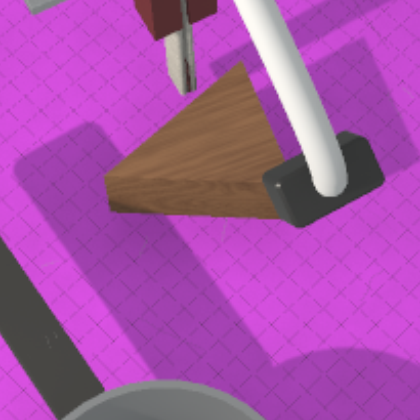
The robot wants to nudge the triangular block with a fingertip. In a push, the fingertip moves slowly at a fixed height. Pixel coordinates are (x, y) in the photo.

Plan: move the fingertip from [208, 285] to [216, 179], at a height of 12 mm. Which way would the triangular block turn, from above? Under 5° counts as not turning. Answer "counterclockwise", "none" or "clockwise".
none
